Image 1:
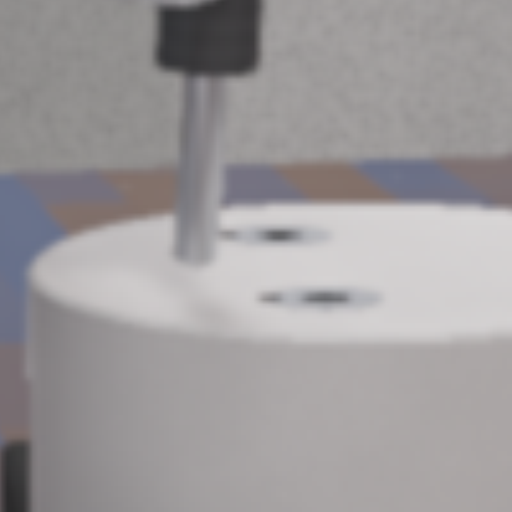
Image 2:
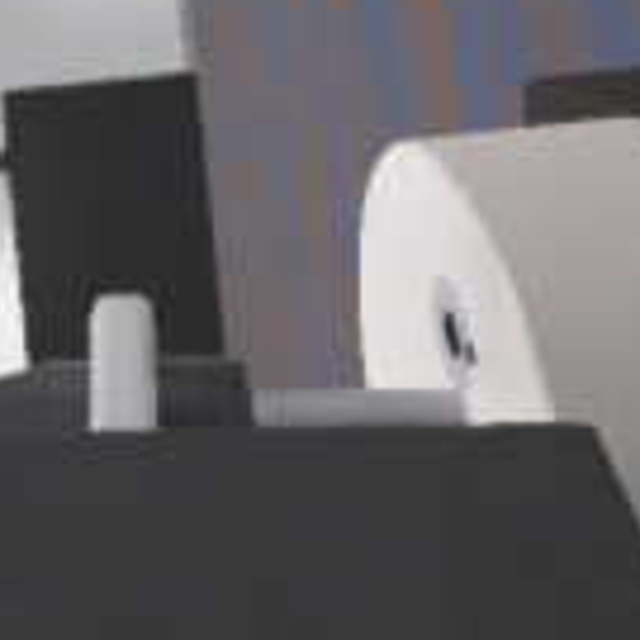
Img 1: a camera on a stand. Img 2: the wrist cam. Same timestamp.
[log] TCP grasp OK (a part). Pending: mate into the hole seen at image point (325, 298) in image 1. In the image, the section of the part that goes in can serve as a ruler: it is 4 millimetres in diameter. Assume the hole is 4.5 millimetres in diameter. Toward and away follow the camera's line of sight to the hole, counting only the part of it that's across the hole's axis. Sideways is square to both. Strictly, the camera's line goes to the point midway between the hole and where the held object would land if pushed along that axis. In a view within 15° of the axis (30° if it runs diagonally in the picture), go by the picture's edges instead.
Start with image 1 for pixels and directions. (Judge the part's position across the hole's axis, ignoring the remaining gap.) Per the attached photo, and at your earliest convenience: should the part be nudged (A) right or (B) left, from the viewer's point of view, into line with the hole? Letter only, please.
A

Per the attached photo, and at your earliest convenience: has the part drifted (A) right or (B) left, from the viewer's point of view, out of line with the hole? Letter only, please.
B

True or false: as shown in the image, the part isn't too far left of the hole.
False

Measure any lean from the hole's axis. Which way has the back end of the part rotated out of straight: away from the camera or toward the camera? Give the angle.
Toward the camera, 4.5°

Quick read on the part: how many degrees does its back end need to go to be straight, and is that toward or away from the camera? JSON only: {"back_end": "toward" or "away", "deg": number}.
{"back_end": "away", "deg": 4.5}

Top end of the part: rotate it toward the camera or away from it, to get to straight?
Away

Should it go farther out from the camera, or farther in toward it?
Farther in toward the camera, 0.8 mm.

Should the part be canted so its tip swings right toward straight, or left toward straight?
Right
